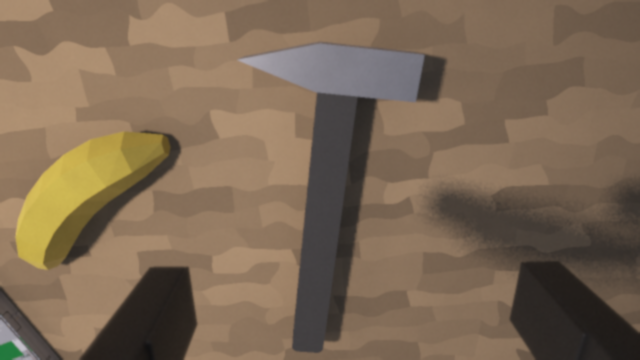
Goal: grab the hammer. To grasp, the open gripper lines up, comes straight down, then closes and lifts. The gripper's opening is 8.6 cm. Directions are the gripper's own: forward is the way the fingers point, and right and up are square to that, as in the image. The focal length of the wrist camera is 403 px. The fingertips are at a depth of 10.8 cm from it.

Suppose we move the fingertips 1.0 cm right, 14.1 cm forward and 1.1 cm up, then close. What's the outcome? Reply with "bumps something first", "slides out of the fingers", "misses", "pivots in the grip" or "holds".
holds
